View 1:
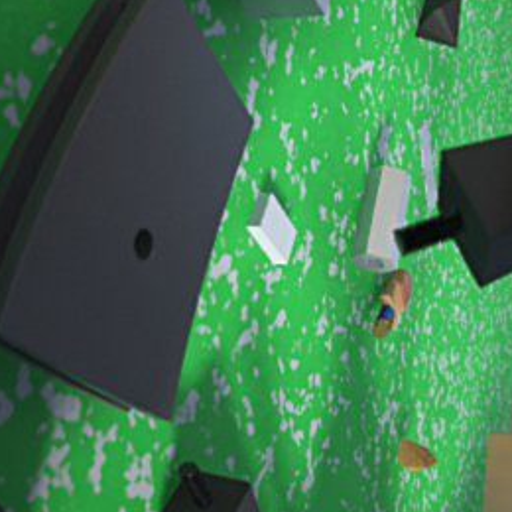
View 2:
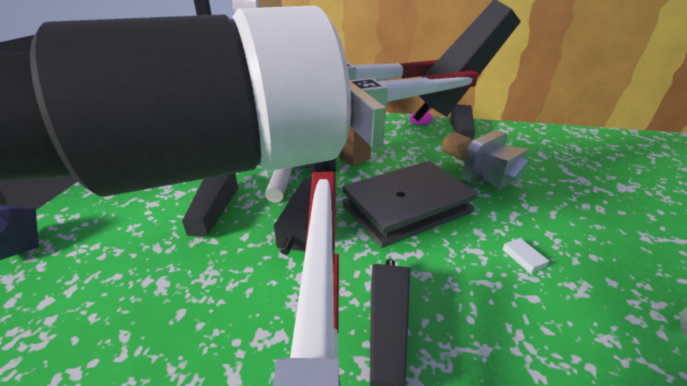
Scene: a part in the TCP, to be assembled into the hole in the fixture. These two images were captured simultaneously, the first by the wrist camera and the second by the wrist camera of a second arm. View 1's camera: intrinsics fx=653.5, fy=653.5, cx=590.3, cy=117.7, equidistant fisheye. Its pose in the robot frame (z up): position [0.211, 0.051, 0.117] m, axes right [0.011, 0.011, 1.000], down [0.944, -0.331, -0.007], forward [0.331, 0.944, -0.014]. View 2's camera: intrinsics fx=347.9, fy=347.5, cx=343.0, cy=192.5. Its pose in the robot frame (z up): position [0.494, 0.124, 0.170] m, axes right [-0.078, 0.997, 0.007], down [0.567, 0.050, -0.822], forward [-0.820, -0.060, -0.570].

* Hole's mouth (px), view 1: [144, 244]
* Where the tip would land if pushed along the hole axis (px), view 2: [405, 193]
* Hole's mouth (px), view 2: [400, 194]
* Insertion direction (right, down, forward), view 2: [-0.01, 0.82, 0.57]
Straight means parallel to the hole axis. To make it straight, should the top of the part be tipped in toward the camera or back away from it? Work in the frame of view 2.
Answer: It should be tipped 11 degrees in toward the camera.
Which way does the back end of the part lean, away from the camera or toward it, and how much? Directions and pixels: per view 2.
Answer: Away from the camera, 11 degrees.
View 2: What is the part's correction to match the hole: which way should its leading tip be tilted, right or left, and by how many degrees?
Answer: Right, 33 degrees
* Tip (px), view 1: [398, 243]
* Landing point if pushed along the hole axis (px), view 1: [151, 228]
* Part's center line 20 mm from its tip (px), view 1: [490, 210]
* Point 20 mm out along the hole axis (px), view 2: [403, 171]
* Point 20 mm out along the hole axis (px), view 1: [216, 251]
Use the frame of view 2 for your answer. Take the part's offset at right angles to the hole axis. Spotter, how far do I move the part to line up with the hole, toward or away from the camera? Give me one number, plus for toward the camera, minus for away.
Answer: +2.3 mm
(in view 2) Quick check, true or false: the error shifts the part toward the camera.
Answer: False
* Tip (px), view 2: [415, 119]
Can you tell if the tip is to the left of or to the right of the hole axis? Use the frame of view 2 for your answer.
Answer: Right
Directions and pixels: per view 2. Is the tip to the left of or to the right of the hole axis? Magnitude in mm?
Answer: Right, 3.7 mm
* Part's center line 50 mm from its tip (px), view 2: [471, 53]
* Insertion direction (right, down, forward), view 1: [-1.00, 0.01, 0.01]
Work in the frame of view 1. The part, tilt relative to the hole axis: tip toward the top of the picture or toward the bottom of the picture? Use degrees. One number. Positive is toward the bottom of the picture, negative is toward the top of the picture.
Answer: 21
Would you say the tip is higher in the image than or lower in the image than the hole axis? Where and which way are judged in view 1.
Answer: Higher
